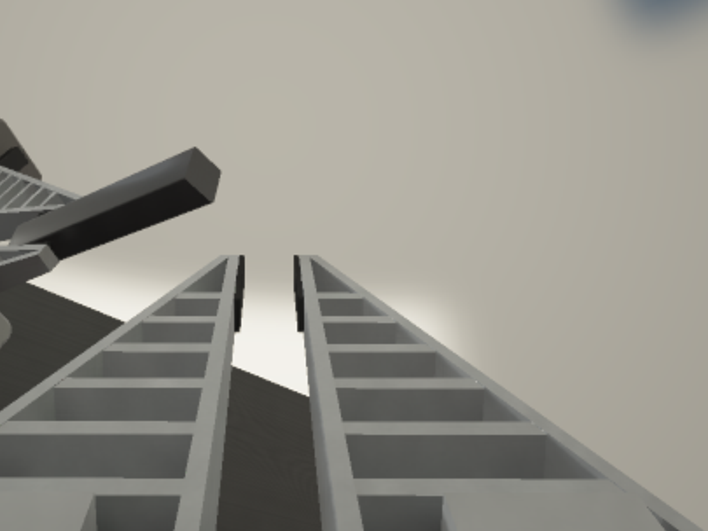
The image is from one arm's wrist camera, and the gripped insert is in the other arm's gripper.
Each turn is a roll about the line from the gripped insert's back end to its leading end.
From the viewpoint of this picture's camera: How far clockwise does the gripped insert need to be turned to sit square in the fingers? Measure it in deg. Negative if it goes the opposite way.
16

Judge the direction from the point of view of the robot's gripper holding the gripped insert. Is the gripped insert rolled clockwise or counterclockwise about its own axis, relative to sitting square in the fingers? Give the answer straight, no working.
clockwise

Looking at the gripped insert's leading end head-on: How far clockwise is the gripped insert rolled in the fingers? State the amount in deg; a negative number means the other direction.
-16
